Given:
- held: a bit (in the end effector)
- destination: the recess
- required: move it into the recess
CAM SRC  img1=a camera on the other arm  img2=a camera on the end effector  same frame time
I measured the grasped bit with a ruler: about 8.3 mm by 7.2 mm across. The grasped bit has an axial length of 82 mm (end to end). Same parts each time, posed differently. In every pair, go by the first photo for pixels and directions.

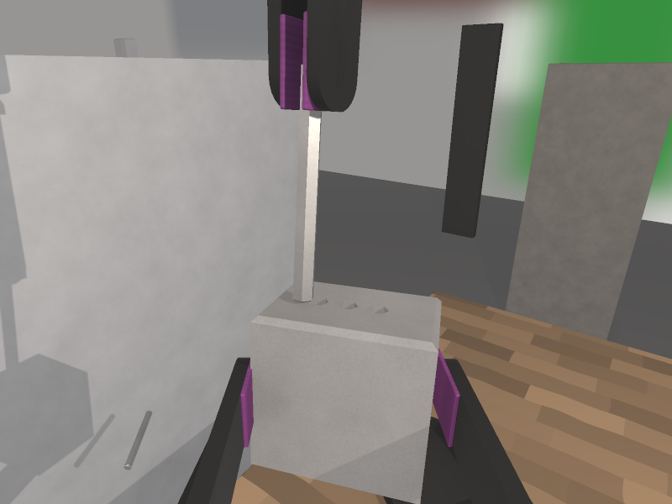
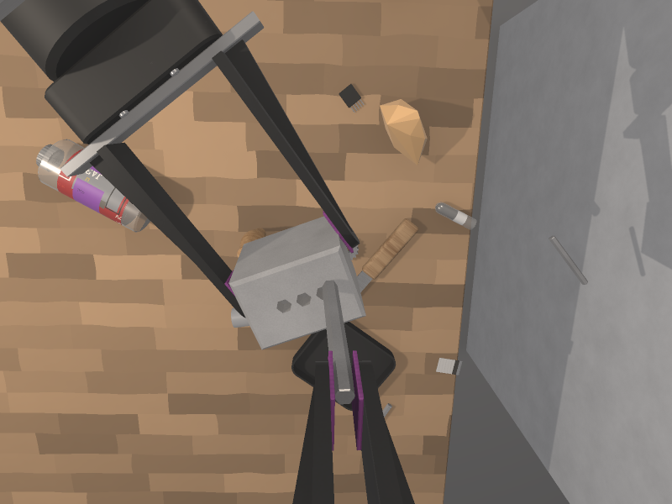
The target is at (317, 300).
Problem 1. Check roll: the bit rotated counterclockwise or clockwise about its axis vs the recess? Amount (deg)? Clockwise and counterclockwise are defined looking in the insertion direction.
clockwise, 17.9 deg
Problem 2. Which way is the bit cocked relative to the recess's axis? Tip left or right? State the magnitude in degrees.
left, 0.6 deg
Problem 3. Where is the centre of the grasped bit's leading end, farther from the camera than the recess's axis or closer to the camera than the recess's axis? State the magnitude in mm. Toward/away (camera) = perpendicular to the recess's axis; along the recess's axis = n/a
closer, 2 mm

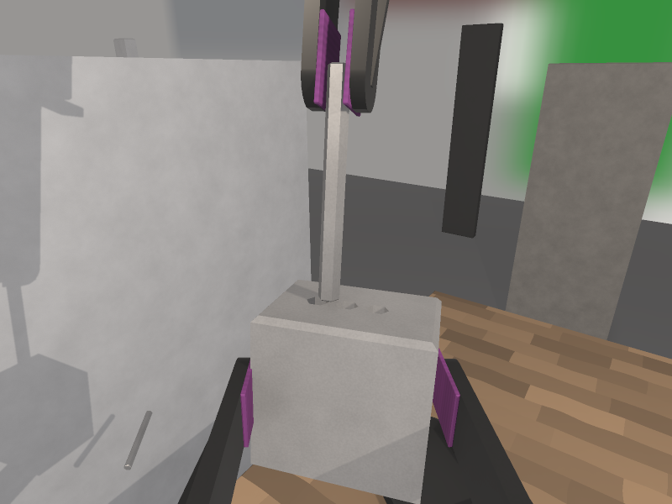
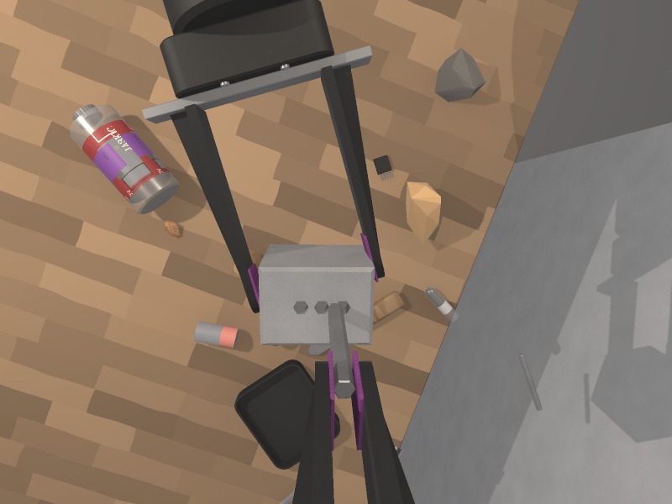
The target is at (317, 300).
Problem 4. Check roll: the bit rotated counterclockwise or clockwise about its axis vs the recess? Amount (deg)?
0.0 deg
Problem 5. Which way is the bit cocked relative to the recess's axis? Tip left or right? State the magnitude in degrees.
0.0 deg
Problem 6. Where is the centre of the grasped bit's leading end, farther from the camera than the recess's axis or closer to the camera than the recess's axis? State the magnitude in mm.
closer, 1 mm

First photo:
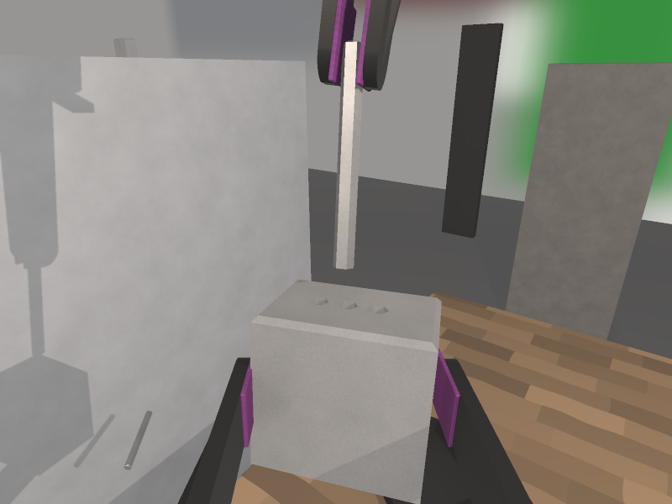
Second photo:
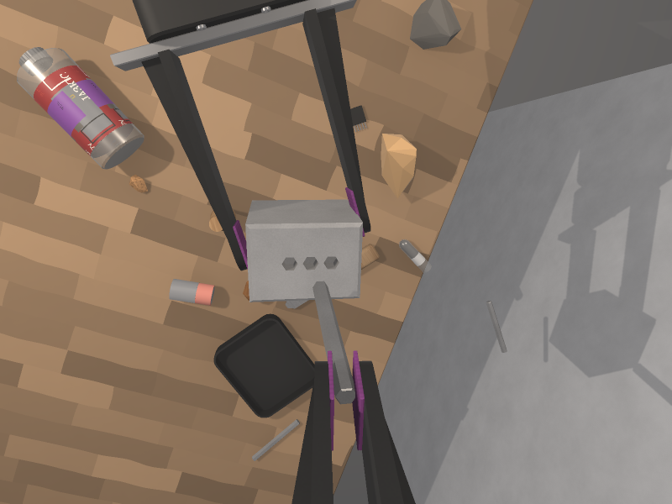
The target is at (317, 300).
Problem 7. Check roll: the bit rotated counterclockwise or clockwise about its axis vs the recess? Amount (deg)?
0.0 deg
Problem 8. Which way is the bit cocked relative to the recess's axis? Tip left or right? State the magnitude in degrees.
right, 0.3 deg
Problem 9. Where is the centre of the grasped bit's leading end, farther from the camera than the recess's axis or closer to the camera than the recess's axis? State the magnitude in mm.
farther, 7 mm

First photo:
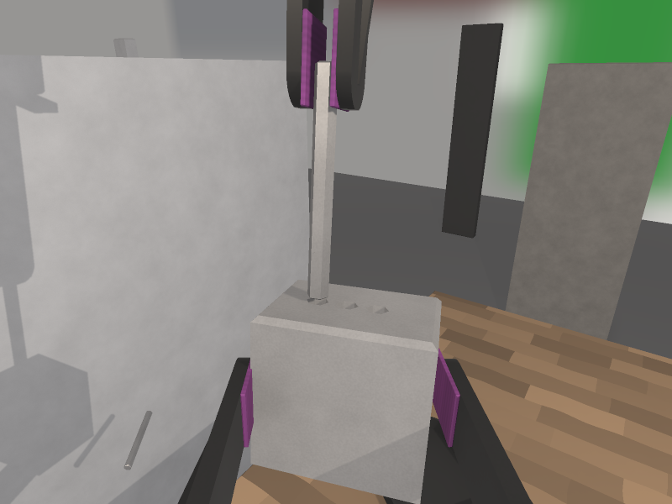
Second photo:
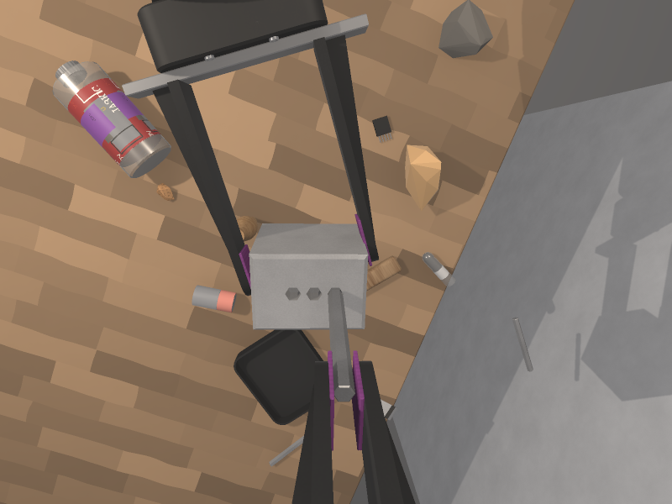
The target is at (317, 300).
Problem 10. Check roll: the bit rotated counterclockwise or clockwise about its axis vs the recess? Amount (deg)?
0.0 deg
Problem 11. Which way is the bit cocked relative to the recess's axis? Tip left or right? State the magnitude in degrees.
0.0 deg
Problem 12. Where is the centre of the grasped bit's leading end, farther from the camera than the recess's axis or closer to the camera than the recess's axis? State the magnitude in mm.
0 mm

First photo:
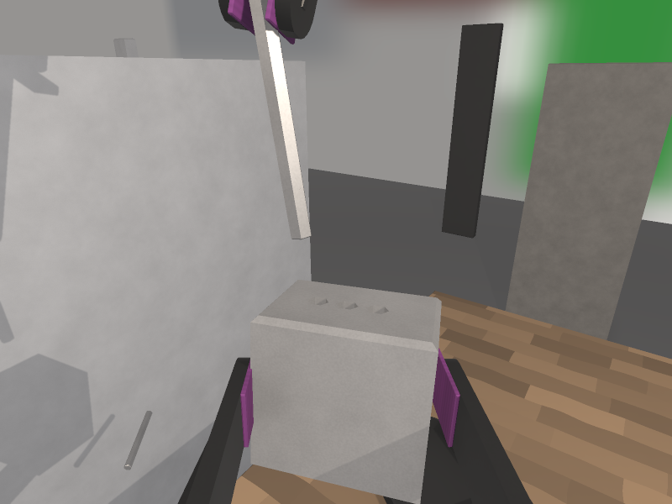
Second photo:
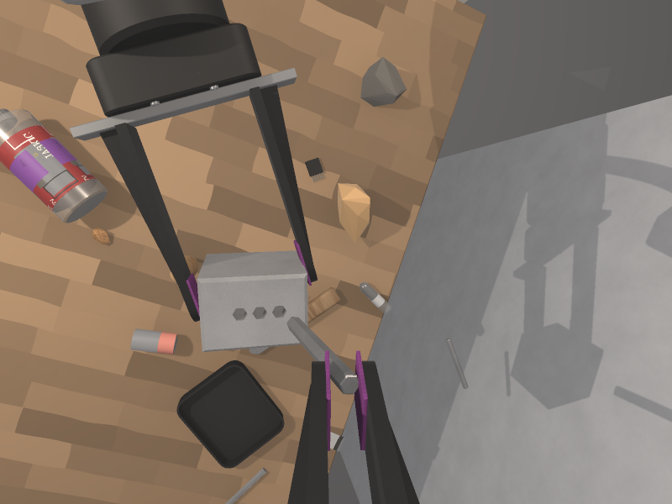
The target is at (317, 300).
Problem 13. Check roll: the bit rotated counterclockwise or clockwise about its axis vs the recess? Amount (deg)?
clockwise, 11.8 deg
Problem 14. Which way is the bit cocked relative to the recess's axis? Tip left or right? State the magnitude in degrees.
right, 10.7 deg
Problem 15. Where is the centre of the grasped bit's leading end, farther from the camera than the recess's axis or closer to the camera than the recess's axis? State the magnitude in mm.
closer, 1 mm
